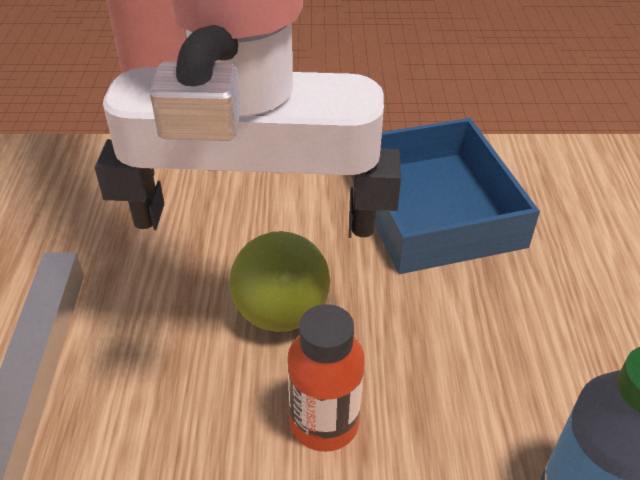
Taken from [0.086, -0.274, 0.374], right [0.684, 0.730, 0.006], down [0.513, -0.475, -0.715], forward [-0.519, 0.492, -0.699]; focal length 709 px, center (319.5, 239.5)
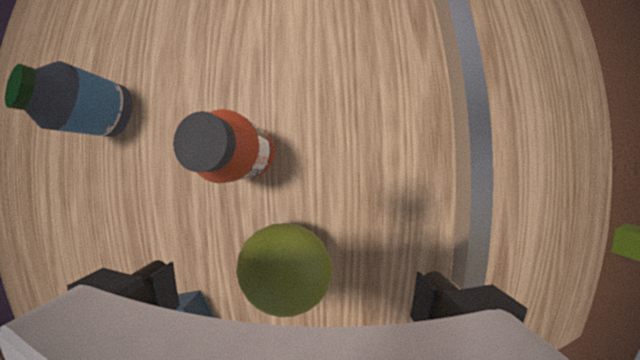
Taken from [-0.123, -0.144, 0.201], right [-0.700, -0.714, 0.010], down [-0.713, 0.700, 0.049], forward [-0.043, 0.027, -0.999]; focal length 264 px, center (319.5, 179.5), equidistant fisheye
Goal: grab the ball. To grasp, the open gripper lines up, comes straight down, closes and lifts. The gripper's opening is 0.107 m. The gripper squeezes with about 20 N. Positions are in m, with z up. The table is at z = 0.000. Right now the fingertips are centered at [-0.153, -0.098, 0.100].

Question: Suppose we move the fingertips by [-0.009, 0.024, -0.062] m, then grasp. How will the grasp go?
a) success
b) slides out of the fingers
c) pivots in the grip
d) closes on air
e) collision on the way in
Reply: a

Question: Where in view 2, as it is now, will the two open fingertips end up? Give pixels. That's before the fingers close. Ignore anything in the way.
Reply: [209, 276] and [363, 284]

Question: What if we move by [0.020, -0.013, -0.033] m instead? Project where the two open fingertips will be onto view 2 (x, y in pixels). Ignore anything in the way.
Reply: [192, 221] and [387, 228]
